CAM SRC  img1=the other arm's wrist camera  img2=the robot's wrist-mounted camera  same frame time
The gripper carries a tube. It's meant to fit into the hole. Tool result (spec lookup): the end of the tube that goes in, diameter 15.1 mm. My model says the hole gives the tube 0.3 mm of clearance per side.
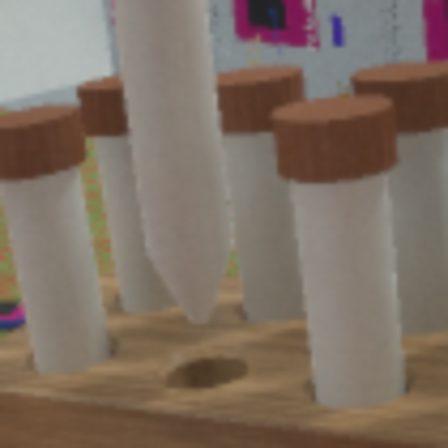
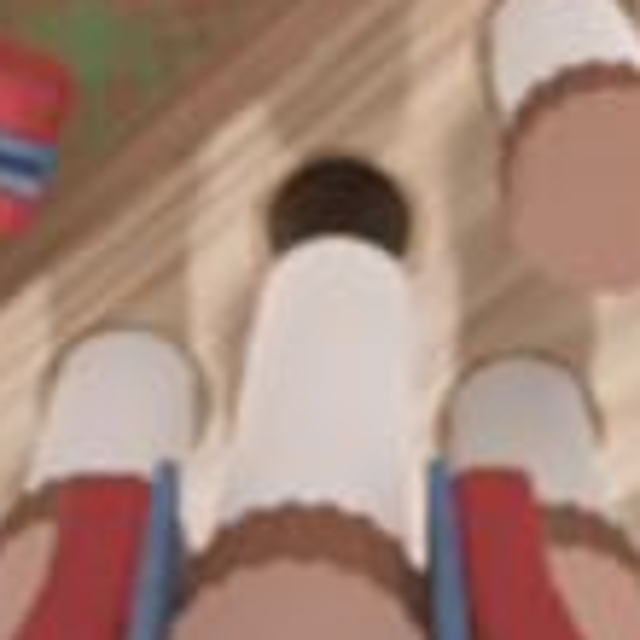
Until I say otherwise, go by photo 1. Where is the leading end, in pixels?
[200, 319]
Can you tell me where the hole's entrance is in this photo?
[205, 367]
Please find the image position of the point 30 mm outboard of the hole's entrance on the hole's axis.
[180, 207]
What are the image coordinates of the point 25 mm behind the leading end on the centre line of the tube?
[182, 185]
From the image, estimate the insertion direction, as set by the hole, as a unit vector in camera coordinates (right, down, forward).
[0.09, 0.91, 0.41]
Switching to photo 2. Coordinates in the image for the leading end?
[342, 264]
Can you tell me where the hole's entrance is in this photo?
[339, 231]
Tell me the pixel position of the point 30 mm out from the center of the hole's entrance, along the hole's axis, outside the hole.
[341, 335]
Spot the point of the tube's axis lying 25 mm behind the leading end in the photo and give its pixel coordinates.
[332, 357]
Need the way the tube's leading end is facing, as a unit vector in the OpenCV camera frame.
[-0.03, -0.33, 0.94]
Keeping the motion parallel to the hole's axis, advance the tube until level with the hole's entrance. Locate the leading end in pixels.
[342, 235]
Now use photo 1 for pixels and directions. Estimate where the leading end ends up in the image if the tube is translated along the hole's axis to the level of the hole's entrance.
[207, 365]
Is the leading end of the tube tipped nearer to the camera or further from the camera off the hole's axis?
further
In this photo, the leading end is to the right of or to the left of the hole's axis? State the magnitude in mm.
0.4 mm right
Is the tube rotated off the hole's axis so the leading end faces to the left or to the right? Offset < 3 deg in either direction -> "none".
none
